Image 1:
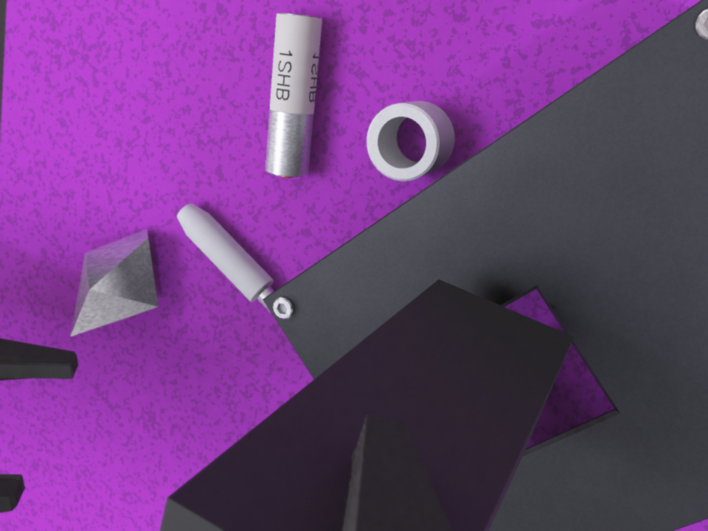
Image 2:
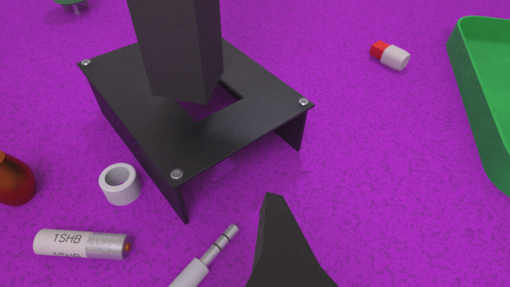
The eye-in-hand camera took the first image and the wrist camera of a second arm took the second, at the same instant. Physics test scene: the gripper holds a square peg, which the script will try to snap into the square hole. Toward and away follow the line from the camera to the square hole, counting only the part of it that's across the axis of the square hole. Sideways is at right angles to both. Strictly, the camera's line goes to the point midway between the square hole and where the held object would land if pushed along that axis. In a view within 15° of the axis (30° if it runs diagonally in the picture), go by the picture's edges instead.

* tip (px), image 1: [480, 368]
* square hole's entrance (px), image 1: [514, 381]
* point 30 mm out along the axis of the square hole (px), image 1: [487, 431]
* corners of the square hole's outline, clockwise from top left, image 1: [422, 353], [535, 290], [614, 411], [494, 465]
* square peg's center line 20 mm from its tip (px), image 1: [457, 400]
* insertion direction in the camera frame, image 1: [0.39, -0.23, 0.89]
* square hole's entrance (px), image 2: [205, 94]
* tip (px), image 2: [189, 82]
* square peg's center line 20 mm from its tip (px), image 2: [185, 54]
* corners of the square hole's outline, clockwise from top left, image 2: [167, 91], [212, 71], [242, 97], [196, 120]
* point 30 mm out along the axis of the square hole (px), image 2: [200, 55]
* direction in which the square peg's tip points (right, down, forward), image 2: [-0.02, 0.66, 0.75]
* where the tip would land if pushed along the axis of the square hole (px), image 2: [192, 100]
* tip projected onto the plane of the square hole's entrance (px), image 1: [494, 348]
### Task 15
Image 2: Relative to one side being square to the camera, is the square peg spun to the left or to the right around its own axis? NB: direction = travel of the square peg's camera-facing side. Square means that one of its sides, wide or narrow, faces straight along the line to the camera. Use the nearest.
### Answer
left
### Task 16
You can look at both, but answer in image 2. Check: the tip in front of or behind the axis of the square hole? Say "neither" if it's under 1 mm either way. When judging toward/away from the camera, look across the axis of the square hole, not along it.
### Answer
in front
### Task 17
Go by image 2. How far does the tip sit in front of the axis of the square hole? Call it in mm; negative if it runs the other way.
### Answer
+4.5
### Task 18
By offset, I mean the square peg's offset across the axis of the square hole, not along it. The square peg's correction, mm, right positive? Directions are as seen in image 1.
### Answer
8.5 mm
